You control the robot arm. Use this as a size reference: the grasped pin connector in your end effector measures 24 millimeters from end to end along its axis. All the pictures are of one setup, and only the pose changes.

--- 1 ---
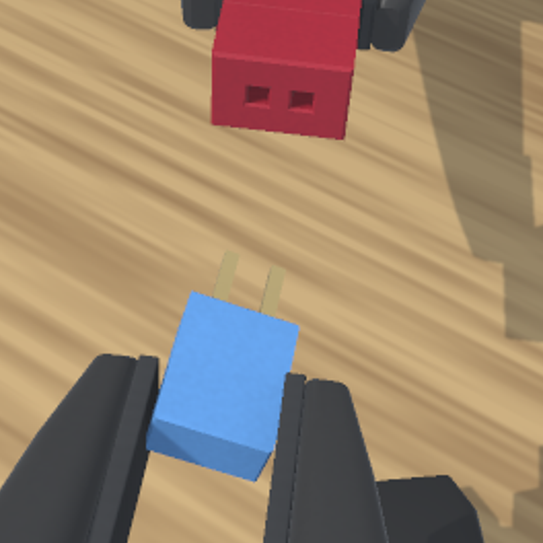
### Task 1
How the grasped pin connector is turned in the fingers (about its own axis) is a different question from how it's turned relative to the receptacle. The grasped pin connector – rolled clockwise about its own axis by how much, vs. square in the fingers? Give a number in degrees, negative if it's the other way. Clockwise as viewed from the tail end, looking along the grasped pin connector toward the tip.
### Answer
12.9
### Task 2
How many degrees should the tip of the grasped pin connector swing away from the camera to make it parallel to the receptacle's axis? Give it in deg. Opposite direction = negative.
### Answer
-1.6
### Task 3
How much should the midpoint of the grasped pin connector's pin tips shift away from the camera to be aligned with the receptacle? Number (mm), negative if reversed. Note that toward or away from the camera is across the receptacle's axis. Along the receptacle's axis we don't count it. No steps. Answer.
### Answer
-4.7
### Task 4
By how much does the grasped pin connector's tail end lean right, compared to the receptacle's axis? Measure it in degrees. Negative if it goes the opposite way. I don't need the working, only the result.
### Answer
-3.8
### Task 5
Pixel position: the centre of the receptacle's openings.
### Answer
(279, 99)
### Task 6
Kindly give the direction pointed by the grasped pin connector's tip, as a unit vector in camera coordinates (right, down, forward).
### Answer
[0.16, -0.75, 0.65]

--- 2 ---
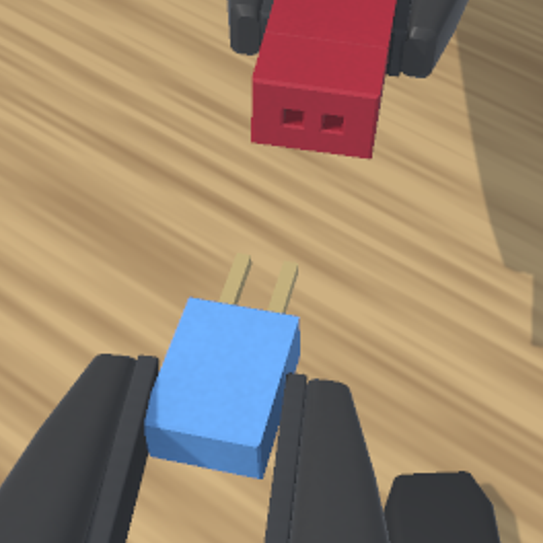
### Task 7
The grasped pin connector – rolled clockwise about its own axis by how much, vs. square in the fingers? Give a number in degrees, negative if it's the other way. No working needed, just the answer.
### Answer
-5.1
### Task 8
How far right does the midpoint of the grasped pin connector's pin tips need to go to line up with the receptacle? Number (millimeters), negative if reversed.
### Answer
1.4
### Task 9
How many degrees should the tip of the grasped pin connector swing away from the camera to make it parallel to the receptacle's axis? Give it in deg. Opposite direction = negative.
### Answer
0.8
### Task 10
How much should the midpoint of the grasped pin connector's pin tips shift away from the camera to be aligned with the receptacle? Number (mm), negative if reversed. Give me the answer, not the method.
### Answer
6.0
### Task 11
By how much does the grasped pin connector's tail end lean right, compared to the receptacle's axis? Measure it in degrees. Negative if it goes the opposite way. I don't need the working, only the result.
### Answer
-4.7
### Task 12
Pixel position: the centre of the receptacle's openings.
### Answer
(312, 121)
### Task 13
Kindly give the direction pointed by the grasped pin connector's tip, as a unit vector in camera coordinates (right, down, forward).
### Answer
[0.24, -0.76, 0.61]

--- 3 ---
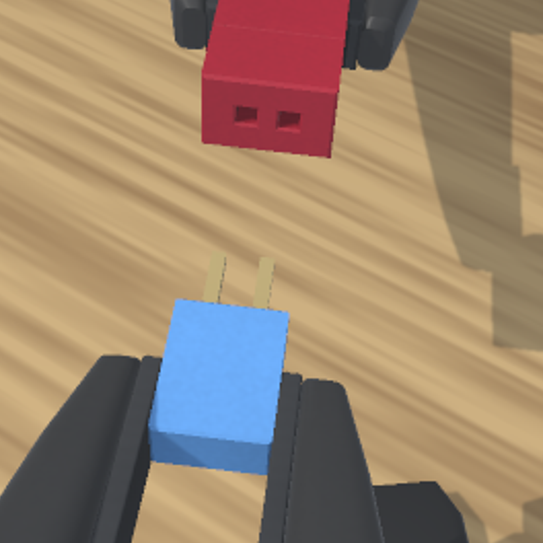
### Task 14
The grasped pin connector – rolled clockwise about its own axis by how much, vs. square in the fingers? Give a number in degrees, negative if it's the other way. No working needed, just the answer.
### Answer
0.0
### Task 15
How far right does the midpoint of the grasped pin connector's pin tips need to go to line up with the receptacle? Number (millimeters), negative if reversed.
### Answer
0.0
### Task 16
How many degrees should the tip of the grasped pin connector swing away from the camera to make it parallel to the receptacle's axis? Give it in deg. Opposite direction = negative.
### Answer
0.0
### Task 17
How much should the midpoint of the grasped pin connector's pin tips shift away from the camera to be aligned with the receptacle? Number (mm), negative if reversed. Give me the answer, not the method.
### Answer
0.0
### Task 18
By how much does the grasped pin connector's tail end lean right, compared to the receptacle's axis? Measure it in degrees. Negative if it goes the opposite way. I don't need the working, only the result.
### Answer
0.0
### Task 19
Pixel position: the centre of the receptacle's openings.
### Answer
(267, 119)
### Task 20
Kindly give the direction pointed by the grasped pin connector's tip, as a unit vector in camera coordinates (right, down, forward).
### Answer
[0.10, -0.78, 0.62]

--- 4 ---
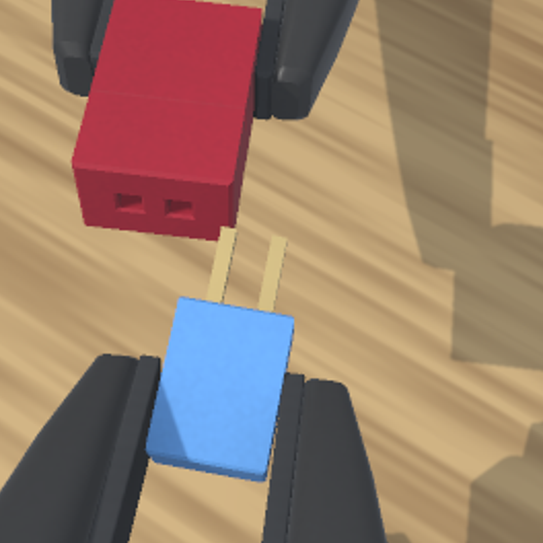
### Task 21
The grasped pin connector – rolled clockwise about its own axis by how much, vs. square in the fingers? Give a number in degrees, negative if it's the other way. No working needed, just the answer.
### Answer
-0.4
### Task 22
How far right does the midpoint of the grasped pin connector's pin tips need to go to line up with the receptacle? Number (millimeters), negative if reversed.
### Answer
-10.3
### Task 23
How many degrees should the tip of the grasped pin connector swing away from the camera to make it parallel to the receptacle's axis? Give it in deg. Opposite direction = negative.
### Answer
13.8
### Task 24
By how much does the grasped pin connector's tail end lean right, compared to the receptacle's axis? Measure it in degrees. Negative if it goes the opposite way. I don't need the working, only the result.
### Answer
-1.9
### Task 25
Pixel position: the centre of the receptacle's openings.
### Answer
(154, 206)
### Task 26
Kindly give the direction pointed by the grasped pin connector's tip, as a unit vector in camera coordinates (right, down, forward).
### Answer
[0.18, -0.94, 0.29]

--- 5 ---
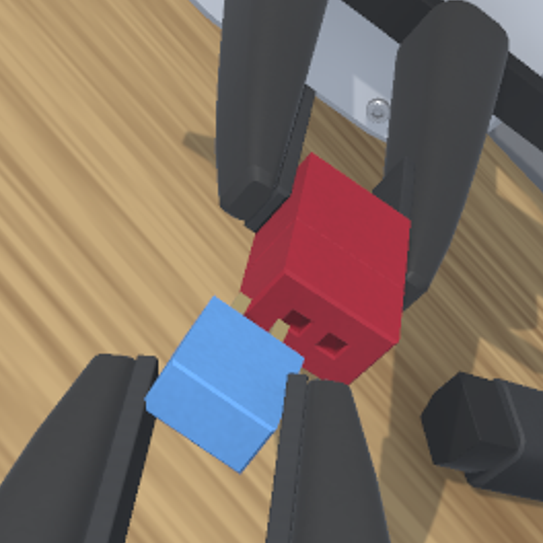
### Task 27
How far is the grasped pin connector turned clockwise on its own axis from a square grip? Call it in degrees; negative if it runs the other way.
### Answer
27.7
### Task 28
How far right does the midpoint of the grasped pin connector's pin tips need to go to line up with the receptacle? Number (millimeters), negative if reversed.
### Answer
6.2
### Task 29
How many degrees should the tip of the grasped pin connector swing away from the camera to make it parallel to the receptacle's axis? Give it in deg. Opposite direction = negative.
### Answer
-16.1
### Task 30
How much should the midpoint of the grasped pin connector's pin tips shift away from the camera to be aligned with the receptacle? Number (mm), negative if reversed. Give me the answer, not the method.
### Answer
3.0
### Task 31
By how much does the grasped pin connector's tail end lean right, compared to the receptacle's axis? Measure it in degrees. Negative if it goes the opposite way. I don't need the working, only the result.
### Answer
-5.6
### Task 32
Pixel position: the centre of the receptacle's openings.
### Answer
(313, 334)
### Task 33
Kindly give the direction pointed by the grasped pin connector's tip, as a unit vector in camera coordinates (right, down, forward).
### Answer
[0.18, -0.39, 0.90]

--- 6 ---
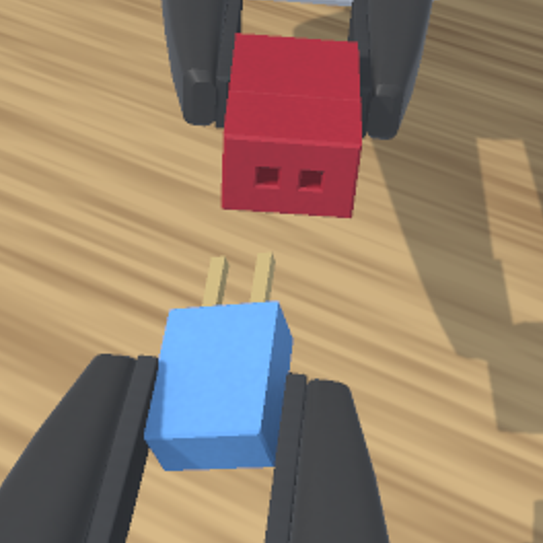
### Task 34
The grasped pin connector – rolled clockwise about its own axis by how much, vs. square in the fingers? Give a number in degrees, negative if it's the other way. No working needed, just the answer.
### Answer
-17.4
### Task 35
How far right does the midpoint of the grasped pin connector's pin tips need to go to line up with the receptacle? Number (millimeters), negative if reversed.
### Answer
4.5
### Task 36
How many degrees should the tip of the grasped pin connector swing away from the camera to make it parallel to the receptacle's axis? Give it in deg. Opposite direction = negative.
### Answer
8.7
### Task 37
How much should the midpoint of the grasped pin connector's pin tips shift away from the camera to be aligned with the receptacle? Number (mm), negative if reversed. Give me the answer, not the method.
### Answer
1.1
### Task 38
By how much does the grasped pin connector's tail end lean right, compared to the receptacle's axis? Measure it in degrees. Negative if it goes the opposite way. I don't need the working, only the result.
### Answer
-3.9
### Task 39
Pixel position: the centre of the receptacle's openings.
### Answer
(289, 179)
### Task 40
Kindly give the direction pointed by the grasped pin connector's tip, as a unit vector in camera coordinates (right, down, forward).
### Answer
[0.10, -0.78, 0.62]

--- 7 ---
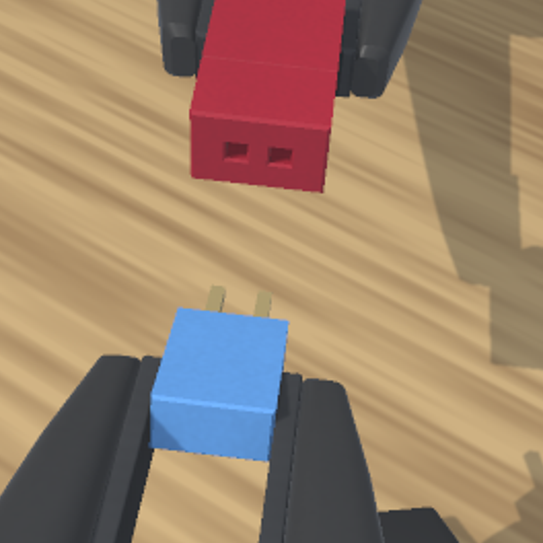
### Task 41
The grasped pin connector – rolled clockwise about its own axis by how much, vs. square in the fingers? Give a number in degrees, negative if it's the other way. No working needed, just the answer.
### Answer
0.0
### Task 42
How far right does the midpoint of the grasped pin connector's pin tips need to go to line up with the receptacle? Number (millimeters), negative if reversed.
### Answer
-0.7
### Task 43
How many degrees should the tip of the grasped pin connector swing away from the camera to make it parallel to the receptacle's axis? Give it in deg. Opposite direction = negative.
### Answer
-20.3
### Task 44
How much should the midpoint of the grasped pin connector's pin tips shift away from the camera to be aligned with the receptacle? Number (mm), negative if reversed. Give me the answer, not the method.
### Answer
-4.5
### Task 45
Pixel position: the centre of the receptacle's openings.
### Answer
(258, 155)
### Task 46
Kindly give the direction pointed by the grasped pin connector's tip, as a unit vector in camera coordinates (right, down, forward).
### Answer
[0.07, -0.53, 0.85]

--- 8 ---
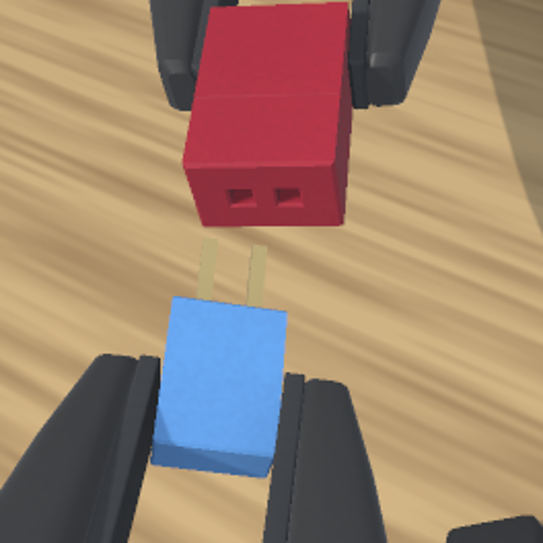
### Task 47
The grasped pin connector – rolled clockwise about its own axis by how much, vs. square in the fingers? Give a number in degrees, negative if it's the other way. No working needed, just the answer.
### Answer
6.8
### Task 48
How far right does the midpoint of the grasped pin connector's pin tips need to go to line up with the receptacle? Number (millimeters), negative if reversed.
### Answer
2.4
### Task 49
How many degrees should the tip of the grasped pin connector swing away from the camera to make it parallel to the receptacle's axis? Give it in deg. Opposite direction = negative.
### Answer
2.7
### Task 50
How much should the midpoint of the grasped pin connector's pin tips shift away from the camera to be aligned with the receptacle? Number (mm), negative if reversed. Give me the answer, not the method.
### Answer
-0.3
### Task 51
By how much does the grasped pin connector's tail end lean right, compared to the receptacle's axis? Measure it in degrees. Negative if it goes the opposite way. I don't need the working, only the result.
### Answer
1.7
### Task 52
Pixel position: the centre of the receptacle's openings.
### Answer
(264, 197)
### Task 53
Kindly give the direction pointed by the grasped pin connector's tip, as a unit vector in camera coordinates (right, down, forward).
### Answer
[0.06, -0.87, 0.49]
